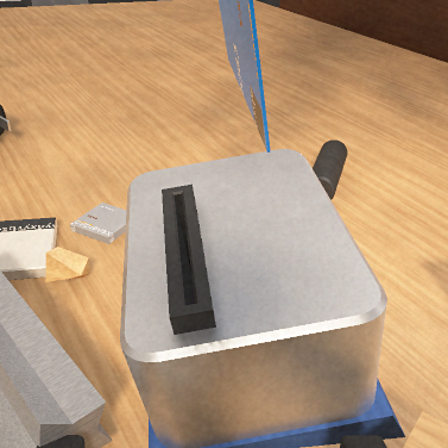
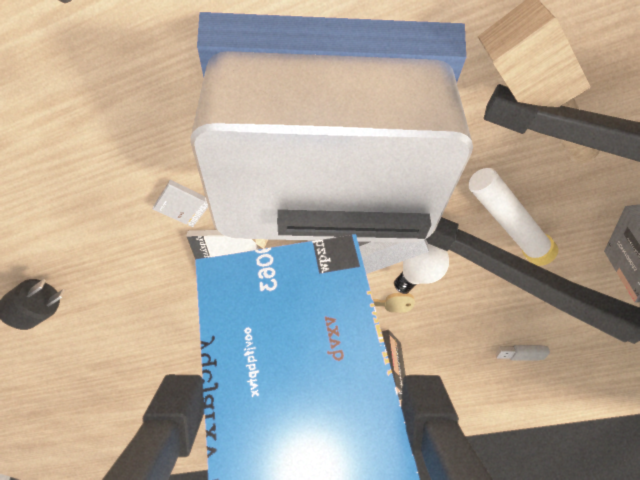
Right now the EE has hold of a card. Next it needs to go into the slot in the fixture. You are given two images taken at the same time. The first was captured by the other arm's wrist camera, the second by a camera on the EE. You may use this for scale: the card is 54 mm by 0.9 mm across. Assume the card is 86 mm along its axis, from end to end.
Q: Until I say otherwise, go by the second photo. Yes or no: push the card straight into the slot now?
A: No. Swing the card's tail end 11° left and 5° closer to the camera, pivoting on its leading end. Shift the card 0.0284 m right and 0.0277 m farther from the camera. Then push it straight in.
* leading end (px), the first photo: [247, 101]
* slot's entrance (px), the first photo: [182, 239]
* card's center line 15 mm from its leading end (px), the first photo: [240, 52]
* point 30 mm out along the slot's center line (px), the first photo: [160, 140]
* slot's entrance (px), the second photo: [353, 230]
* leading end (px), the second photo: [277, 246]
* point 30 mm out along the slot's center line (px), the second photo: [356, 295]
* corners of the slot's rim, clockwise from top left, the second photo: [287, 227], [419, 230], [418, 233], [287, 230]
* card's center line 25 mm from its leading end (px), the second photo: [288, 317]
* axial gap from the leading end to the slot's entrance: 0.0253 m
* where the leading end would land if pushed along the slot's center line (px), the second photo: [280, 188]
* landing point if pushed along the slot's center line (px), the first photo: [254, 176]

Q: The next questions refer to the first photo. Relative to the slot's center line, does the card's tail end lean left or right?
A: left

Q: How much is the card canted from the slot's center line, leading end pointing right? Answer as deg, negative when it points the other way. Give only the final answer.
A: 4
